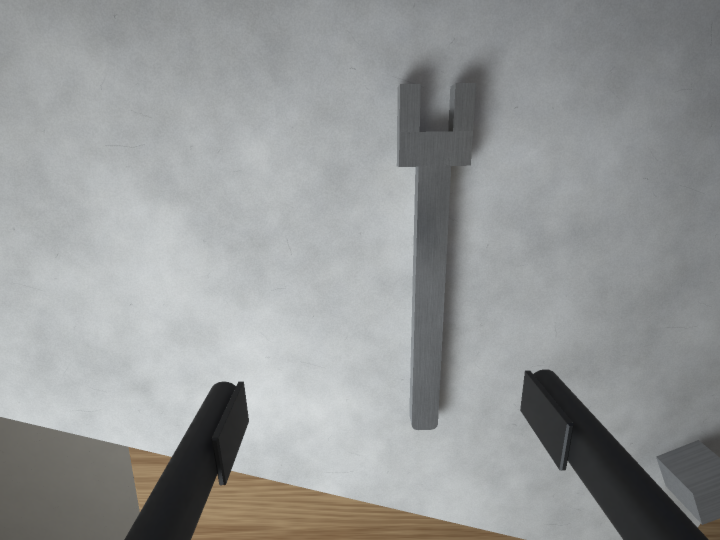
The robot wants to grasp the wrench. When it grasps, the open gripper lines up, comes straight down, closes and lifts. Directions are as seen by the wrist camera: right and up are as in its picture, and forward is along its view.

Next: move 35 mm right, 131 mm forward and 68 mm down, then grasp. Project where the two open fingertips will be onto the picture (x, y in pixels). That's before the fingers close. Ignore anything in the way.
(362, 436) and (489, 431)

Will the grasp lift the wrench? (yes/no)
no

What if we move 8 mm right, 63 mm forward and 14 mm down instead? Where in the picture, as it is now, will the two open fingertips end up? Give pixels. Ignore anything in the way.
(303, 385) and (481, 379)

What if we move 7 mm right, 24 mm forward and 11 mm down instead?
(286, 409) and (513, 400)

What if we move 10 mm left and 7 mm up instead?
(211, 378) and (487, 368)
